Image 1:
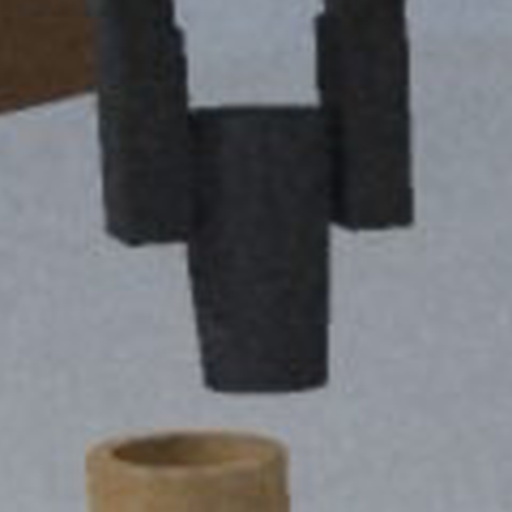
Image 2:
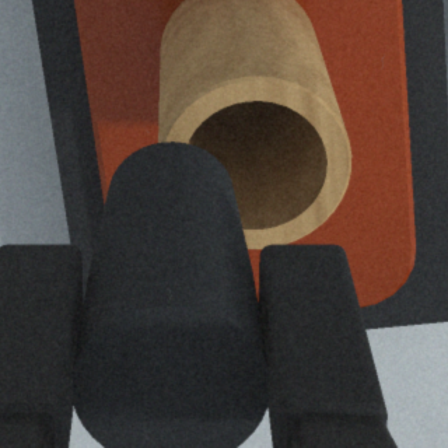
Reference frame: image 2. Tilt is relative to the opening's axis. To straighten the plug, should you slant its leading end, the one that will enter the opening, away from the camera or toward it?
away
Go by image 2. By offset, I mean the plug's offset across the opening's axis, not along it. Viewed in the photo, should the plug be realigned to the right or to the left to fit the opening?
Right
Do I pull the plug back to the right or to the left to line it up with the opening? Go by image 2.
right
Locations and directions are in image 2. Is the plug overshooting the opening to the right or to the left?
left
